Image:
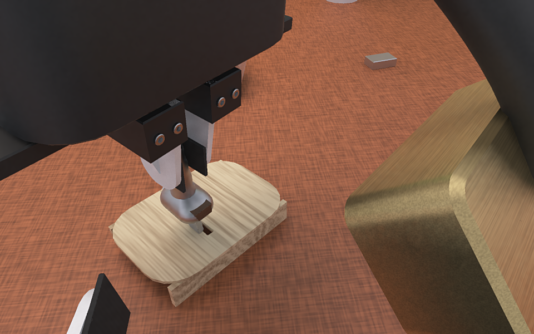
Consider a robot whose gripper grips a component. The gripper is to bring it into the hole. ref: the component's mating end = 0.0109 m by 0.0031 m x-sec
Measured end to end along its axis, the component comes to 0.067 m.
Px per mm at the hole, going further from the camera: 1.4
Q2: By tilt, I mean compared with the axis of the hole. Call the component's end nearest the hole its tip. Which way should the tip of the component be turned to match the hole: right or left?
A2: Left
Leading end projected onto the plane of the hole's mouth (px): (196, 229)
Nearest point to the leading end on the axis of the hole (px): (203, 226)
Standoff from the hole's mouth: 0.3 mm
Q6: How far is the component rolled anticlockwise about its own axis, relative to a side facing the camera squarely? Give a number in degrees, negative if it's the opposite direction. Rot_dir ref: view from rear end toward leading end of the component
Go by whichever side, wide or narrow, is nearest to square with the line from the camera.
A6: 23
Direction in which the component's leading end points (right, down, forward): [0.08, 0.73, 0.68]
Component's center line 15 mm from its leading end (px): (189, 210)
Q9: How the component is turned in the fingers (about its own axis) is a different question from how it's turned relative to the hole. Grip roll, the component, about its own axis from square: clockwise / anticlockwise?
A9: Clockwise
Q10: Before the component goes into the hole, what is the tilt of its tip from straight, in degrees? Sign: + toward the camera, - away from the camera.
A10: -3°
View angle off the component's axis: 41°
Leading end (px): (196, 229)
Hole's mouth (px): (203, 227)
